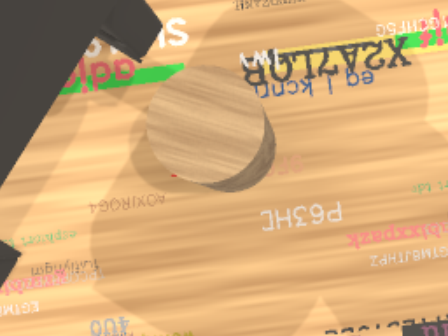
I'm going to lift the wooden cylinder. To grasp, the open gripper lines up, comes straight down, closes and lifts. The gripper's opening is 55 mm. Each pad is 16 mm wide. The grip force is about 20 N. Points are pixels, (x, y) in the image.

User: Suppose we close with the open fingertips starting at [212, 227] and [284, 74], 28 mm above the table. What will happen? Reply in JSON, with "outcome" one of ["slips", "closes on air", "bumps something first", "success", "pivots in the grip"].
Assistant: {"outcome": "success"}
